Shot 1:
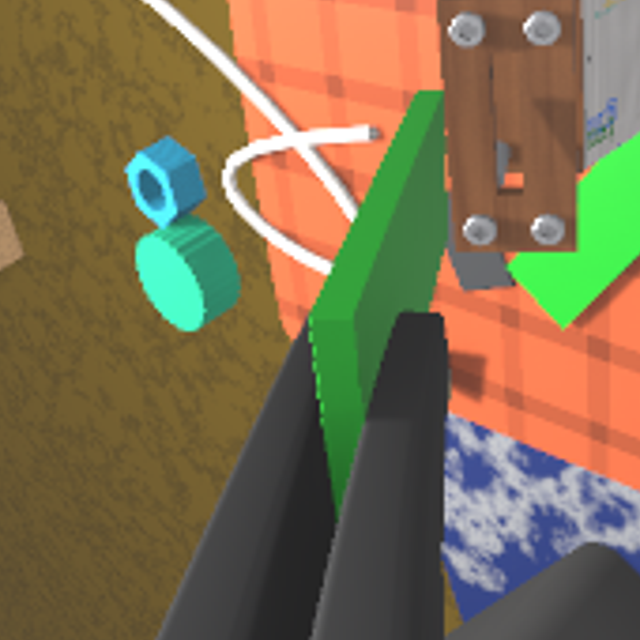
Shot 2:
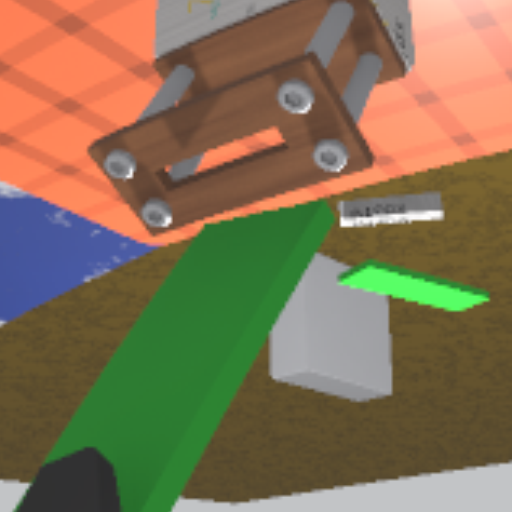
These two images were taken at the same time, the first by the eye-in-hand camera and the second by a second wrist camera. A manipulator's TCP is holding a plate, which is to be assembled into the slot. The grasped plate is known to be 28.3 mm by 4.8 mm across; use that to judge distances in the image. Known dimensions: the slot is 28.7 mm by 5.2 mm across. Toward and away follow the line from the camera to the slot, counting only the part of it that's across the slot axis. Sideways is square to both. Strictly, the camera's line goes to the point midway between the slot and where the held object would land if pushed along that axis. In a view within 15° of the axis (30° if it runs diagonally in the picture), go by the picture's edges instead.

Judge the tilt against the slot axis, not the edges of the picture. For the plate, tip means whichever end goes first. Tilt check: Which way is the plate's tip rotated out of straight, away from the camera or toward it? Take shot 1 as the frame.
The tip is rotated 7° away from the camera.
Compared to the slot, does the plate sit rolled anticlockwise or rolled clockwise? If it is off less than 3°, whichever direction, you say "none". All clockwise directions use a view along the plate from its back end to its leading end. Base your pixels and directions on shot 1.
none
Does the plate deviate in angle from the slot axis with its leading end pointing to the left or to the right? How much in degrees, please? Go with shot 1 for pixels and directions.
0°
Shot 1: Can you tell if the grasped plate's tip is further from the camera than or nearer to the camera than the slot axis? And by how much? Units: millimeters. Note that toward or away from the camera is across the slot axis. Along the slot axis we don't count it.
9 mm further
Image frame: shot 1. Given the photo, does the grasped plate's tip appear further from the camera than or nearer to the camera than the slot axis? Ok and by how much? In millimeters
9 mm further
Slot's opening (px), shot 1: [506, 126]
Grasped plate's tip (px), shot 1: [433, 163]
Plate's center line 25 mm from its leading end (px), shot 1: [416, 212]
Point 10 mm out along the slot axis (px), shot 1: [501, 148]
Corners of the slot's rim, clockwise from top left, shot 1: [489, 54], [517, 53], [523, 194], [496, 195]
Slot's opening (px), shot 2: [218, 160]
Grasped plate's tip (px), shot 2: [267, 220]
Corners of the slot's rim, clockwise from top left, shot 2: [153, 172], [275, 127], [289, 148], [167, 191]
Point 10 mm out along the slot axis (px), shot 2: [201, 190]
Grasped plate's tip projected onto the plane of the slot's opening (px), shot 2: [275, 205]
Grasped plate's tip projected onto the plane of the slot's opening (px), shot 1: [437, 152]
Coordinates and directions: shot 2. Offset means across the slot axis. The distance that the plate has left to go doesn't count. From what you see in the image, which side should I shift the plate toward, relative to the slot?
The left
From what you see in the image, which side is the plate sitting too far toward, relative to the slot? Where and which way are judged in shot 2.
The right
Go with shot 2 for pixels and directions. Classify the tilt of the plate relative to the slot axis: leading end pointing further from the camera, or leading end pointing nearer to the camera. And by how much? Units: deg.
3° nearer
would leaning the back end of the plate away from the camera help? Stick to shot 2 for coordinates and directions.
no
